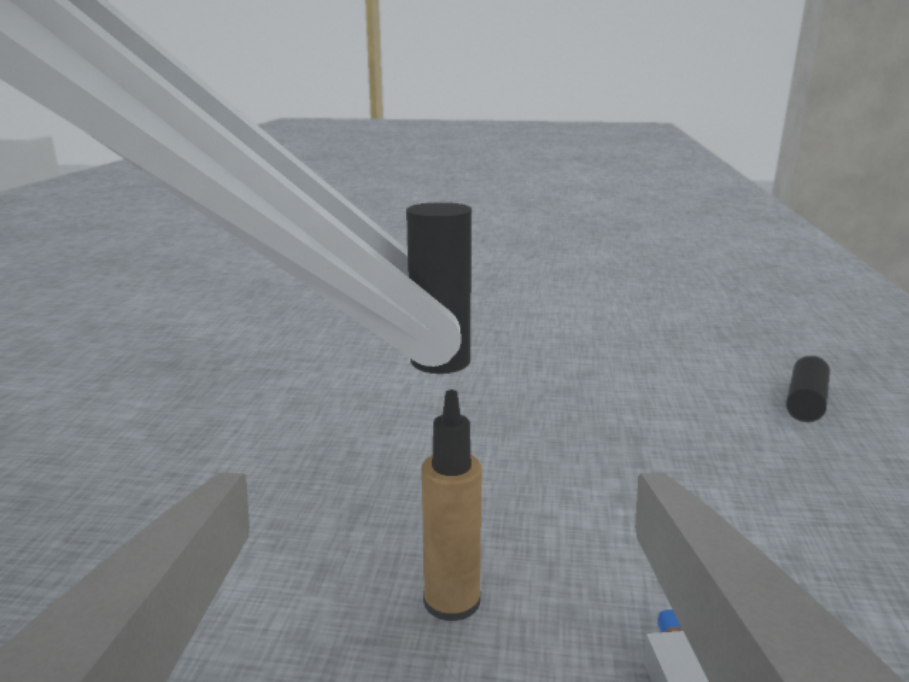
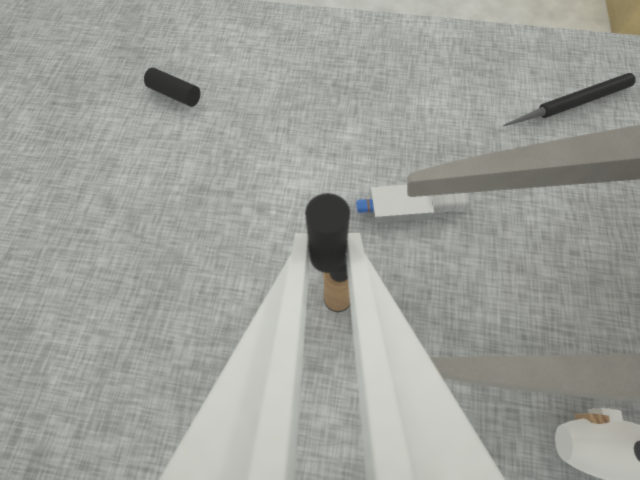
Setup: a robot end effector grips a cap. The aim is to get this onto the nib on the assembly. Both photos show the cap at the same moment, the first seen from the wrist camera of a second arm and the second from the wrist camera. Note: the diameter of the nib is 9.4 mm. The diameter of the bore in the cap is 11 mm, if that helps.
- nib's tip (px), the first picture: [451, 392]
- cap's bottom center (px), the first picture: [440, 361]
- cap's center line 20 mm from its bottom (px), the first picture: [439, 279]
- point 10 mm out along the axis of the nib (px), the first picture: [451, 352]
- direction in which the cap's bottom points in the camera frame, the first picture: [0.00, 0.92, 0.39]
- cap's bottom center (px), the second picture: [327, 256]
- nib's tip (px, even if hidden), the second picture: [341, 255]
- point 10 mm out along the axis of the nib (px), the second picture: [341, 245]
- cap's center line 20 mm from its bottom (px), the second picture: [327, 234]
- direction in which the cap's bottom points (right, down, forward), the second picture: [0.02, 0.41, 0.91]
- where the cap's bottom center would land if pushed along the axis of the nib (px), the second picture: [327, 261]
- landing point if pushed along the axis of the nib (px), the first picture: [440, 382]

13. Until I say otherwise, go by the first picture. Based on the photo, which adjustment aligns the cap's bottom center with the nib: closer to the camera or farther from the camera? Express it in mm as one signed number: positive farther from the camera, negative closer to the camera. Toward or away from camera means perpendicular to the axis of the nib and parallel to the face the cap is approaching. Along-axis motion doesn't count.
-5.4

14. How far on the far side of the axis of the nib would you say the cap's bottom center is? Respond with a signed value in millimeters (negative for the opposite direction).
5.4

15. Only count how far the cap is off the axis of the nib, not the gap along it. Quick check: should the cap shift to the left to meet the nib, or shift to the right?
It should shift to the right.

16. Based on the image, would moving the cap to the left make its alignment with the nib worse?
Yes

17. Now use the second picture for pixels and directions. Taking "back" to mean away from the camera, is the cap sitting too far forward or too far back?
too far forward

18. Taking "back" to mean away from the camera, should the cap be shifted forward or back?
back
